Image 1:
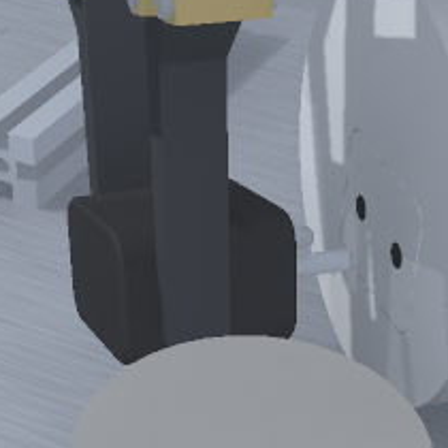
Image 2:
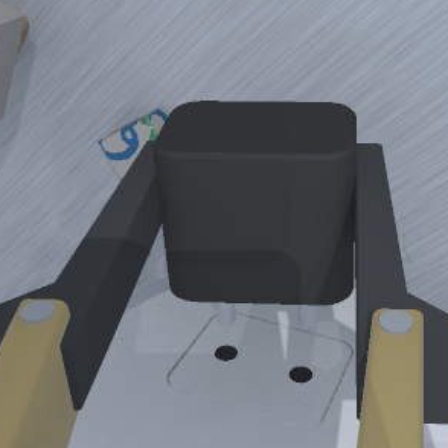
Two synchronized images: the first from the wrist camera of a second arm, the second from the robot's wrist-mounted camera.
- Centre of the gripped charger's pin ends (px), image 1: (328, 247)
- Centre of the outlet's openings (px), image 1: (378, 231)
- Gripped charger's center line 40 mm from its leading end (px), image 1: (142, 272)
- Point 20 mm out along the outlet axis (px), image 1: (286, 244)
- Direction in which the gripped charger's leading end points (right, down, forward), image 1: [0.95, -0.18, 0.27]
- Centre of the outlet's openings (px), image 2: (262, 363)
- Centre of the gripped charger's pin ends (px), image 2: (267, 322)
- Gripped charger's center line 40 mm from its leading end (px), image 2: (260, 169)
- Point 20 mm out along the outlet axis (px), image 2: (263, 294)
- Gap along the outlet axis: 10.6 mm
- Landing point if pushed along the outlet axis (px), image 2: (266, 357)
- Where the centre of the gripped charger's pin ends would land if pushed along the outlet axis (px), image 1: (376, 240)
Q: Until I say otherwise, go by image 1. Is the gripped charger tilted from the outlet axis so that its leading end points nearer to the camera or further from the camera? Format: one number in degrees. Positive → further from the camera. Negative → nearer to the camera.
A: 3.0
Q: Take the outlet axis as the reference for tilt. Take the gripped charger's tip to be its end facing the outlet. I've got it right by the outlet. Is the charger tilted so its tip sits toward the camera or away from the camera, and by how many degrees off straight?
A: Tip away from the camera, 3.0°
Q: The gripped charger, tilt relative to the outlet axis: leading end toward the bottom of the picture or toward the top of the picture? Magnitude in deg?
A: Down, 0.8°
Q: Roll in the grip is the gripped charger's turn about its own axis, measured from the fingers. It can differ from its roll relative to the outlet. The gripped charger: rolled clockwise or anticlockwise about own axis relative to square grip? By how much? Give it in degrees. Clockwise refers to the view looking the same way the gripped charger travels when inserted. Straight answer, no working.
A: 0.0°
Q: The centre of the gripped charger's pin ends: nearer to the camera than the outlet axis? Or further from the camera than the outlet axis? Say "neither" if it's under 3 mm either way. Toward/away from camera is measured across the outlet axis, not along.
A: neither
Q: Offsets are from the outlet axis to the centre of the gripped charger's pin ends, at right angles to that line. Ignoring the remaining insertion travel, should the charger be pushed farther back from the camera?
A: No.
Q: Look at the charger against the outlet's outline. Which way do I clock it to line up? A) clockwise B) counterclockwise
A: A
